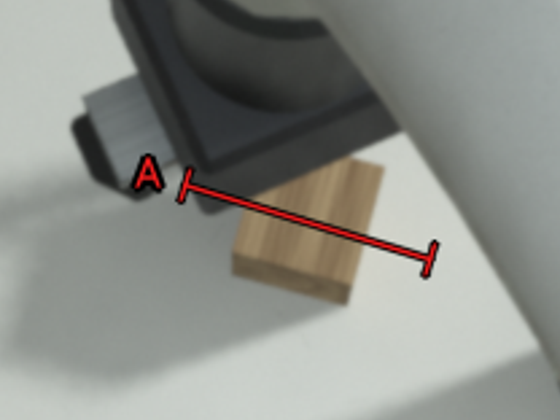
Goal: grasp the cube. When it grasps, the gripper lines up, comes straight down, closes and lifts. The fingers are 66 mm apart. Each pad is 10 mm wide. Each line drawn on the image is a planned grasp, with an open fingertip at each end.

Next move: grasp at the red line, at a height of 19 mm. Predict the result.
It's held firmly, and lifts cleanly.
